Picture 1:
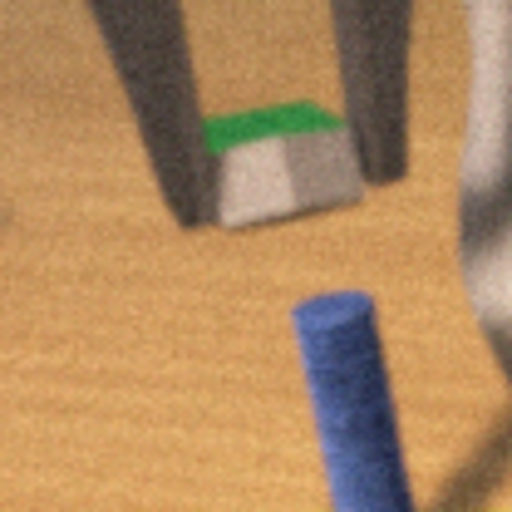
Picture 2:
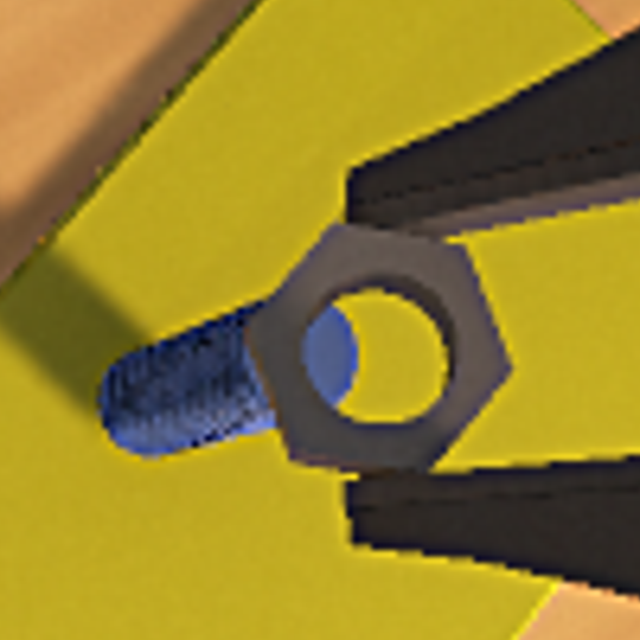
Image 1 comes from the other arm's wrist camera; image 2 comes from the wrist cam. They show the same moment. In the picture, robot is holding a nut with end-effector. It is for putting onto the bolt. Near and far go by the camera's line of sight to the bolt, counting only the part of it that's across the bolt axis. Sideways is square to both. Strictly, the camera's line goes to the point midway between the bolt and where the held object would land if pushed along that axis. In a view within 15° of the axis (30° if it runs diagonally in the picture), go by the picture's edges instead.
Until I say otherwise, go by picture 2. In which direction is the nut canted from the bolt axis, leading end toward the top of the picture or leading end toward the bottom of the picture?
down
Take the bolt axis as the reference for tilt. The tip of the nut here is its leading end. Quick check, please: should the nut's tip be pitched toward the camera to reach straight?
Yes
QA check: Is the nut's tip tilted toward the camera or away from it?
The tip is tilted 18° away from the camera.
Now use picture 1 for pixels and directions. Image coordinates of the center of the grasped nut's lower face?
(295, 216)
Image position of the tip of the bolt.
(332, 303)
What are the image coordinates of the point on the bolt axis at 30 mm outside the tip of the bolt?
(282, 61)
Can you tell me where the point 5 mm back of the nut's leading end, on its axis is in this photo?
(284, 175)
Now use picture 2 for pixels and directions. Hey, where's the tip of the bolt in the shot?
(301, 353)
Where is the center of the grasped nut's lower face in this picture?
(373, 364)
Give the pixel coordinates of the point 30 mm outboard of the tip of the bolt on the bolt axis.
(471, 298)
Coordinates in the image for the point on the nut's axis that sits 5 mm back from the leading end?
(377, 354)
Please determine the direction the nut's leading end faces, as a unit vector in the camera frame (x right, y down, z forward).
[0.03, 0.04, 1.00]
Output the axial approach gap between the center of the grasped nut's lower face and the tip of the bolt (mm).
11.9 mm
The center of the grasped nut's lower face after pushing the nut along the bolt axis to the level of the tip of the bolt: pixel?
(311, 382)
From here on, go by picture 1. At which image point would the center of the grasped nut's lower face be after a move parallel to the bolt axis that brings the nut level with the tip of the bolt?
(315, 310)
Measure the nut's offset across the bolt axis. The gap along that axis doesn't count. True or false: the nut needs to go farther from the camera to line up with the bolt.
True
